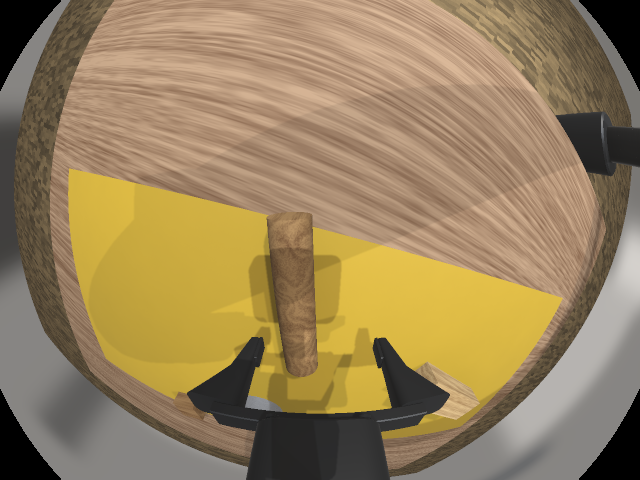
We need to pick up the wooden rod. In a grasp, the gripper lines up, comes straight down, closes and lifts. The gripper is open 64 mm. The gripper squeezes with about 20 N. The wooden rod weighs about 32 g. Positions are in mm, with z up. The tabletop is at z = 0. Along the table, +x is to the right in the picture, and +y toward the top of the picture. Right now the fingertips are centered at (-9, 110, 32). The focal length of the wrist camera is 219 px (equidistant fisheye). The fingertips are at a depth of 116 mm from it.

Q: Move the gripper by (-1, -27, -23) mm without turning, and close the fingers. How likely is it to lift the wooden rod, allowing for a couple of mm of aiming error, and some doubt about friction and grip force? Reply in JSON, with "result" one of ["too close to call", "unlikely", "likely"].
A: {"result": "likely"}

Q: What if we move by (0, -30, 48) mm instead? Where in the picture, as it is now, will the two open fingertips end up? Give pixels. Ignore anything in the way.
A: (257, 435) and (379, 436)

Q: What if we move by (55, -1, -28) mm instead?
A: (352, 317) and (434, 310)

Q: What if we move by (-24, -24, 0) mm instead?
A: (234, 363) and (331, 370)

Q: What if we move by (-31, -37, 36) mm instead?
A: (214, 413) and (319, 426)

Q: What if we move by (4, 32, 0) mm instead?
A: (264, 297) and (388, 297)

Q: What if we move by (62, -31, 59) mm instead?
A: (379, 454) and (481, 425)
